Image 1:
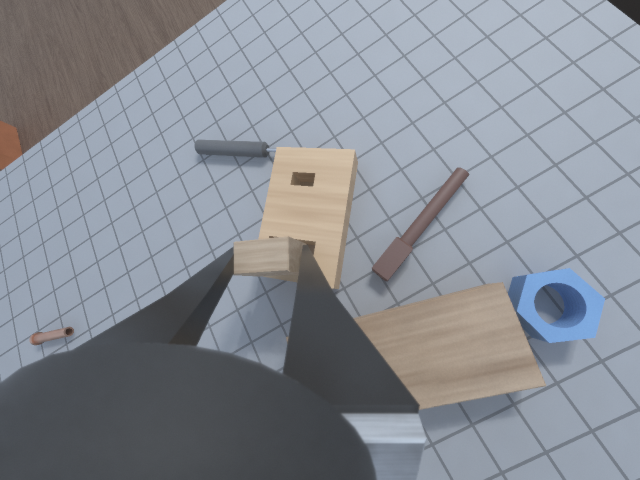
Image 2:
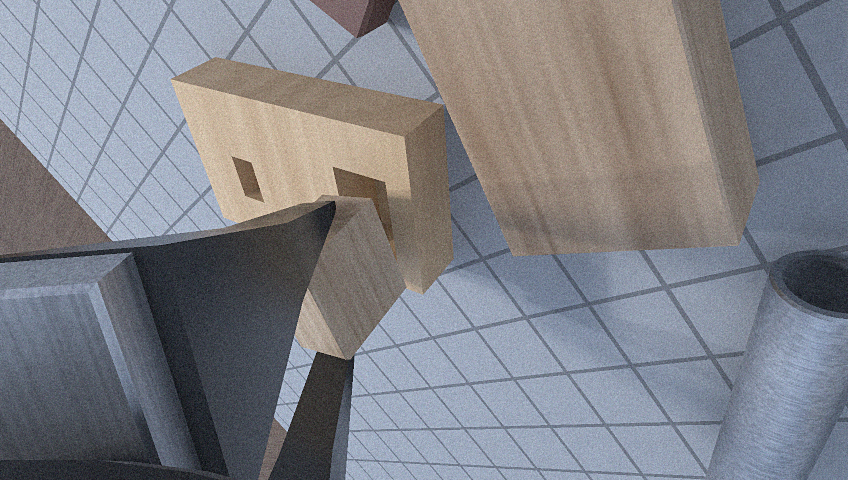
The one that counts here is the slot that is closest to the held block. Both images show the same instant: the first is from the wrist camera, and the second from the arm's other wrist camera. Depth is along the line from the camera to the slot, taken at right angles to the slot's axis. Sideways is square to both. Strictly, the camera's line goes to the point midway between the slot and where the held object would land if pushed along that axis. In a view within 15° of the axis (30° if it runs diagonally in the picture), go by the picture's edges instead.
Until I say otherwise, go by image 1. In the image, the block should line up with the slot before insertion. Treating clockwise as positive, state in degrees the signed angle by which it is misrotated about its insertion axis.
-12°

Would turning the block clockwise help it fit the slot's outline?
Yes.

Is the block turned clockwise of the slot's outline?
No.

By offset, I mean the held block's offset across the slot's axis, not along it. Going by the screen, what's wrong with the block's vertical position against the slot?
It's low

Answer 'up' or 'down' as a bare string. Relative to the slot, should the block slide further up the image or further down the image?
up

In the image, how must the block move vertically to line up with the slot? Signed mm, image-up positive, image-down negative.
+5.5 mm

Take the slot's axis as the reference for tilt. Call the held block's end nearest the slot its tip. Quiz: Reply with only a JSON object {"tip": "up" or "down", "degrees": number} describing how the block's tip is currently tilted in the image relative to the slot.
{"tip": "up", "degrees": 3}

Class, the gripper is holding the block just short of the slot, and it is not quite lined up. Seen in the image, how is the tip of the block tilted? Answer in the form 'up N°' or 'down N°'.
up 3°
